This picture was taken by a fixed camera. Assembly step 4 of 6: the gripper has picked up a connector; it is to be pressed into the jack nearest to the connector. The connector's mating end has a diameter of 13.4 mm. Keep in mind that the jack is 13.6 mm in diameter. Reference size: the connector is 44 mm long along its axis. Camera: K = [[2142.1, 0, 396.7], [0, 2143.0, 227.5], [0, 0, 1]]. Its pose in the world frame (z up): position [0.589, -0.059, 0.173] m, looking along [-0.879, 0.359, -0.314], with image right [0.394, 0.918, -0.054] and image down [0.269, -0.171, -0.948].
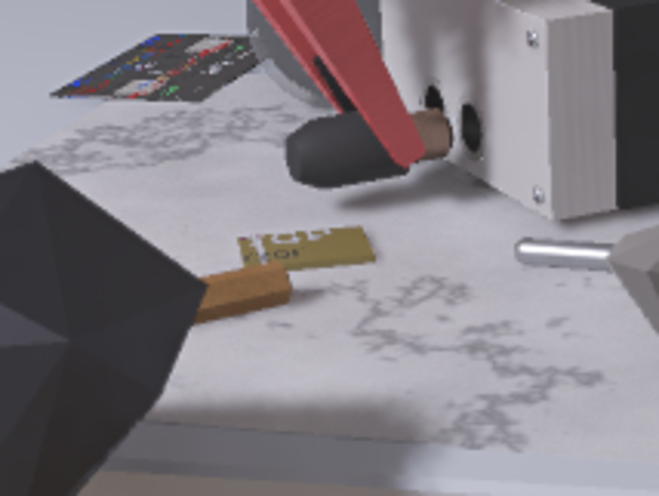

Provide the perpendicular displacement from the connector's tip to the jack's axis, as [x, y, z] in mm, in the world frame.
[0.0, 0.0, 0.1]

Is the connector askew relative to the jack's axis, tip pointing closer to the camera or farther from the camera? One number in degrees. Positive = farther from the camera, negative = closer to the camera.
-1

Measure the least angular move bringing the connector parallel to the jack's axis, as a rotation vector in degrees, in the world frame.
[-1, 0, 1]
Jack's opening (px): (470, 127)
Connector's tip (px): (446, 131)
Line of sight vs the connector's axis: 68 degrees
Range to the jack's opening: 57.6 cm
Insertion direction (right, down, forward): [0.92, -0.17, 0.36]
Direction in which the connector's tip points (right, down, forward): [0.92, -0.18, 0.34]
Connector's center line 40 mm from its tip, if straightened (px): (306, 155)
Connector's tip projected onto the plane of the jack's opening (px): (470, 127)
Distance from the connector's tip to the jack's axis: 0.1 mm
